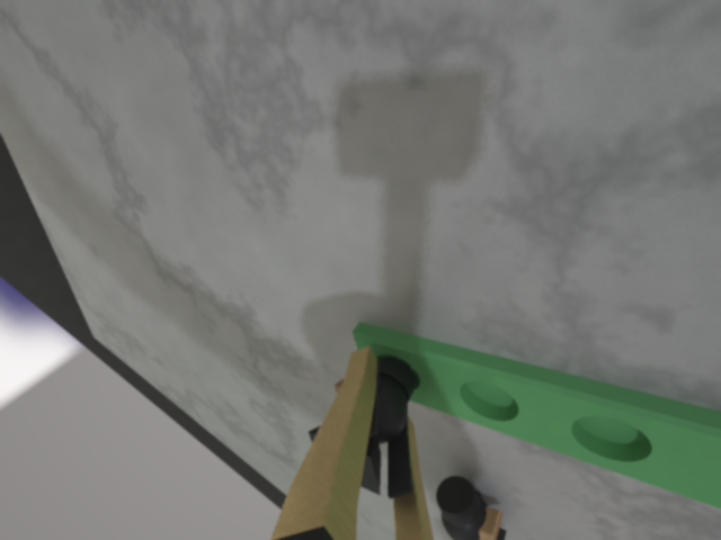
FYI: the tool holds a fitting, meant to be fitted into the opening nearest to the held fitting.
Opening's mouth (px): (396, 372)
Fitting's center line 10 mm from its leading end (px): (387, 388)
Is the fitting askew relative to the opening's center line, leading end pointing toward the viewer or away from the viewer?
Away
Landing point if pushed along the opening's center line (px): (396, 372)
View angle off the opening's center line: 57°
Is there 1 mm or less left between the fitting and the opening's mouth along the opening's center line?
Yes
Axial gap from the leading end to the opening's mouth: 0.9 mm
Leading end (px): (396, 373)
